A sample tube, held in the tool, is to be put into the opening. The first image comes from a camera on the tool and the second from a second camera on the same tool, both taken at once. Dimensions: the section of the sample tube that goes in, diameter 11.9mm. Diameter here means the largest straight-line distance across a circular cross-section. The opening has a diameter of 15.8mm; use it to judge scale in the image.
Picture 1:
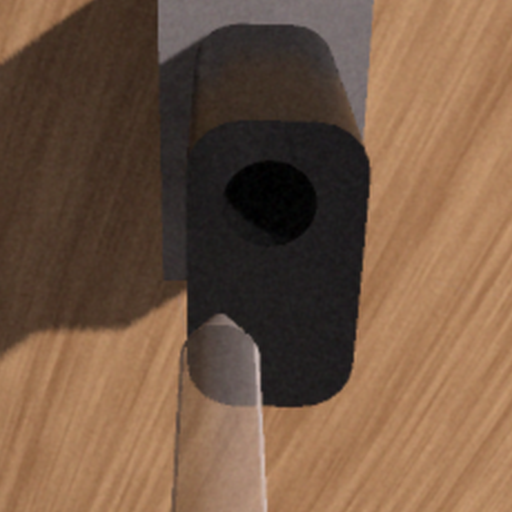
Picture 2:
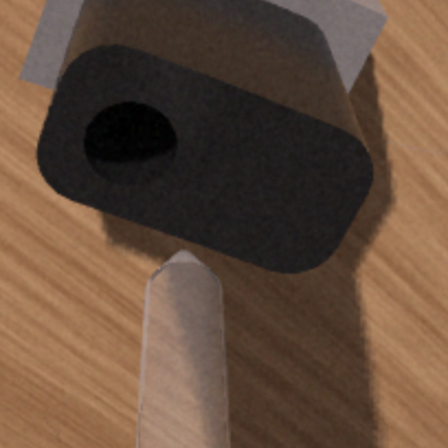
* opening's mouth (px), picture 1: x=269, y=204
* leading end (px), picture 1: x=219, y=321
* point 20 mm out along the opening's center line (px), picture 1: x=274, y=259
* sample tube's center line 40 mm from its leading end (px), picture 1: x=219, y=485
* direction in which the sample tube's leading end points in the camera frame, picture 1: [0.00, -0.65, 0.76]
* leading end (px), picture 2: x=184, y=258
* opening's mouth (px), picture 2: x=130, y=144
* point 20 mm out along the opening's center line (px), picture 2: x=124, y=200
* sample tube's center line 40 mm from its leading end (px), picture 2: x=183, y=420
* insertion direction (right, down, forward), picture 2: [0.00, -0.65, 0.76]
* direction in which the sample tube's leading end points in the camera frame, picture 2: [0.00, -0.65, 0.76]
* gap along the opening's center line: 16.5 mm
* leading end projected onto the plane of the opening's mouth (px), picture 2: x=184, y=209
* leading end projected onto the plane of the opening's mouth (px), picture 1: x=219, y=272

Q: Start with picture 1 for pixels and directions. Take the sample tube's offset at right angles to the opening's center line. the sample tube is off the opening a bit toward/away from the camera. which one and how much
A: away, 12.5 mm

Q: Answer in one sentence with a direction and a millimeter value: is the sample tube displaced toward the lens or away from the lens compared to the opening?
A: It is displaced 12.5 mm away from the lens.

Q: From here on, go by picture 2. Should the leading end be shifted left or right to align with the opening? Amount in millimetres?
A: left, 9.7 mm

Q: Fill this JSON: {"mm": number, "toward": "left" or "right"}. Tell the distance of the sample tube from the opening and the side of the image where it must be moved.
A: {"mm": 9.7, "toward": "left"}
